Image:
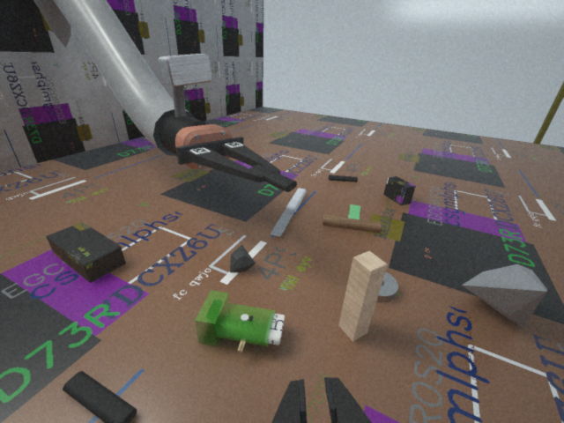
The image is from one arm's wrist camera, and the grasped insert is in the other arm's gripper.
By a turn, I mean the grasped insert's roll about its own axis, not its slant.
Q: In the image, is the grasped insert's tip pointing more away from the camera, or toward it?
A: toward
